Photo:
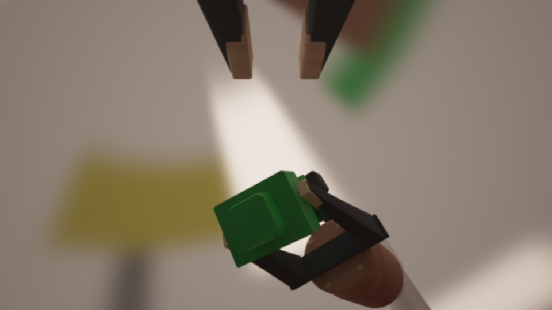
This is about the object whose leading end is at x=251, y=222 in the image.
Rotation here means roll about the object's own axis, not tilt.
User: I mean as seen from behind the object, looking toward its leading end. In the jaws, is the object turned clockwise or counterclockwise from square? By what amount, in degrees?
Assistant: Counterclockwise, 6 deg
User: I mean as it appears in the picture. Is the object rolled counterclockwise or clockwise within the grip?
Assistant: Clockwise
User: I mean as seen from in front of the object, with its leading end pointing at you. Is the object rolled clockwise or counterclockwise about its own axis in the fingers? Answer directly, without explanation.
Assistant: Clockwise
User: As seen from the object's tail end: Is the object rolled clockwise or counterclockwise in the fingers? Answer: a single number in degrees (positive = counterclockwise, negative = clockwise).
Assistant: 6
